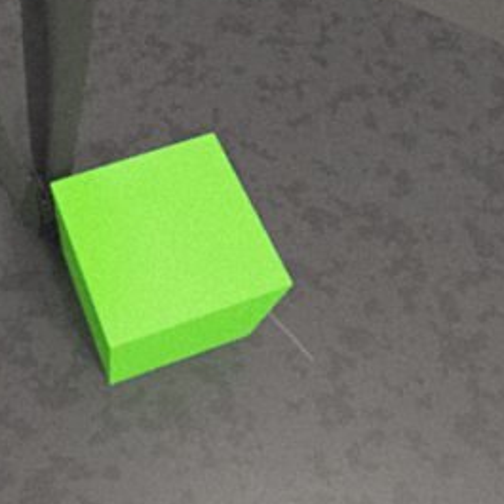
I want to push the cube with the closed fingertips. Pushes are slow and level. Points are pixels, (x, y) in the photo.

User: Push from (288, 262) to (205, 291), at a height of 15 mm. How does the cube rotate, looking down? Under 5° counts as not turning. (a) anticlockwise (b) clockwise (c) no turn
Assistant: b
